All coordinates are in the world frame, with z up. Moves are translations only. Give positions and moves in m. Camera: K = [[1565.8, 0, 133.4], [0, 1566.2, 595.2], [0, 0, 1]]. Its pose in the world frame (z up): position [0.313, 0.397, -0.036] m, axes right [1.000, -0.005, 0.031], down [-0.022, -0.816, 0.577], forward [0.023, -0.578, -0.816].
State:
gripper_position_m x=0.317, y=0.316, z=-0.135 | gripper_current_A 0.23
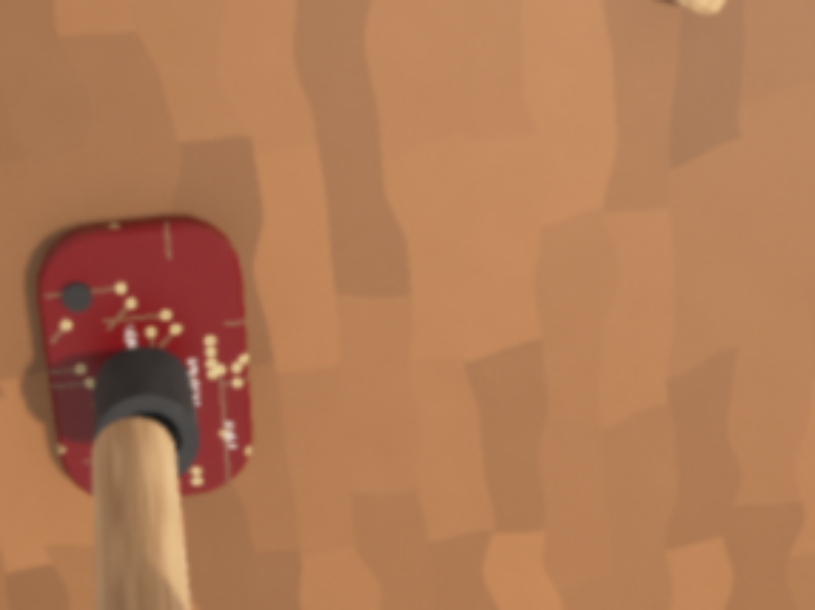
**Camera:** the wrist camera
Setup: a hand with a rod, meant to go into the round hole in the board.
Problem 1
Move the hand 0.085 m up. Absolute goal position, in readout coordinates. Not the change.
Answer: x=0.317, y=0.316, z=-0.050
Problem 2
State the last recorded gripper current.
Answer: 0.23 A
